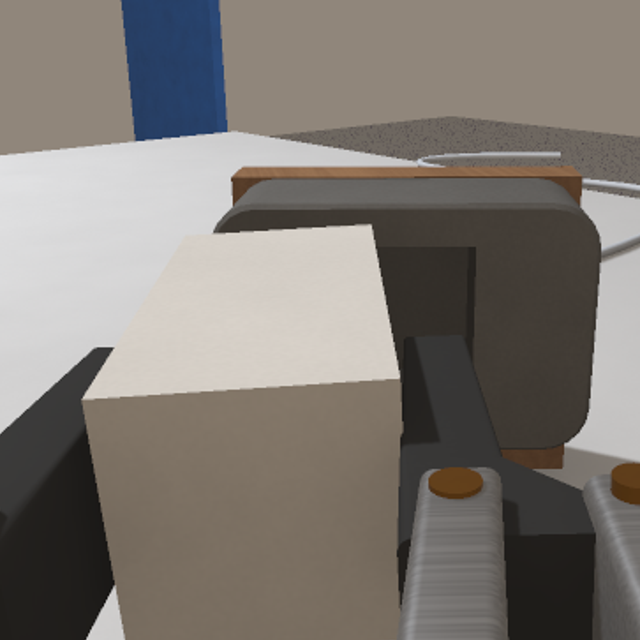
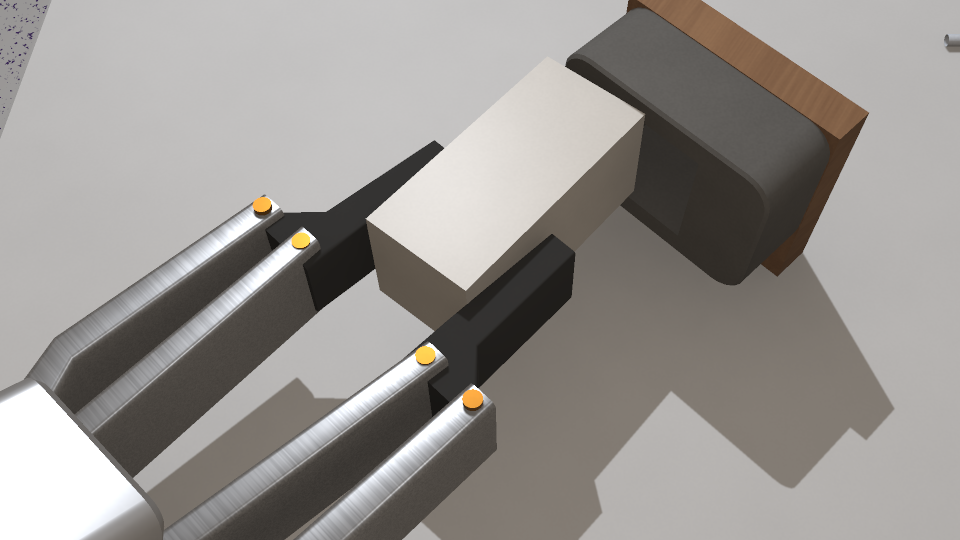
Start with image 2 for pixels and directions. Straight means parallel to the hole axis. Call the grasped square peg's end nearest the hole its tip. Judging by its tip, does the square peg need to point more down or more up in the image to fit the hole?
down
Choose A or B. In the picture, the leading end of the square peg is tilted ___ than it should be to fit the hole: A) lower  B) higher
B
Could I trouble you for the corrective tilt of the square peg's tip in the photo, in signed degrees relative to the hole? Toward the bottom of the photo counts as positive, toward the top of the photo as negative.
+4.7°
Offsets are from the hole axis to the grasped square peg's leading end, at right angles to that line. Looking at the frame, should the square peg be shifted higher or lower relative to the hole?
Lower
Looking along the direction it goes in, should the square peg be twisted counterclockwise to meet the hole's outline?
No.
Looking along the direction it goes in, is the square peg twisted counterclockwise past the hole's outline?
Yes.
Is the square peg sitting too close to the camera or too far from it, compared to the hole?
Too far
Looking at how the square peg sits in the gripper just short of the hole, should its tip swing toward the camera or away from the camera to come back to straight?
Its tip should swing 1.9° toward the camera.
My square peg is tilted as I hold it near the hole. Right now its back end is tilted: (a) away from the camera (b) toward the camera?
b
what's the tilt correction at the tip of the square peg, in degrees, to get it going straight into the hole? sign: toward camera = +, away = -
+1.9°
